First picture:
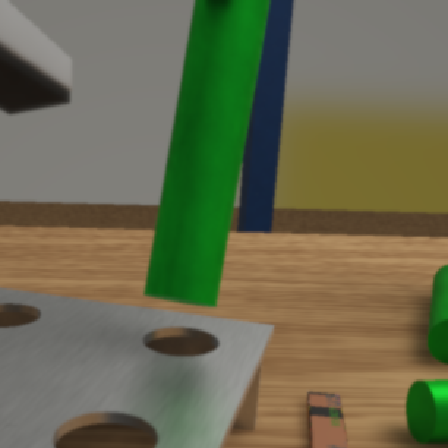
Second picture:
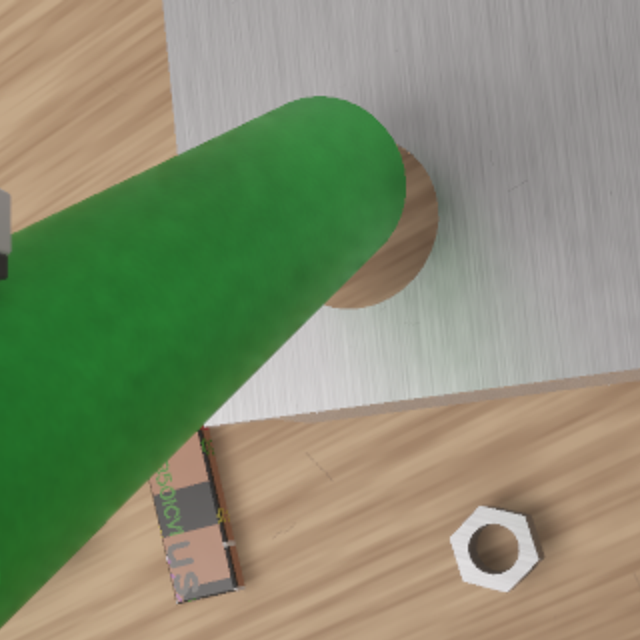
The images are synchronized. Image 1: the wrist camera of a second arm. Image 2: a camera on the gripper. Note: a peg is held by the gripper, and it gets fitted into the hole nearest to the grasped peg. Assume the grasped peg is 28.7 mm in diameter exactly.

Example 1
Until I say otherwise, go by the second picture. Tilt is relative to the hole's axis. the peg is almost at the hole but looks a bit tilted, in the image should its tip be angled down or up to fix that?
its tip should be angled down.
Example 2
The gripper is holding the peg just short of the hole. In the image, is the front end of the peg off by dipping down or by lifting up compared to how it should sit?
up
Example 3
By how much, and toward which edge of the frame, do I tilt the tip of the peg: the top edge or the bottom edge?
23° toward the bottom edge
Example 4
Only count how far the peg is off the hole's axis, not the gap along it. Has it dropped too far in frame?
No
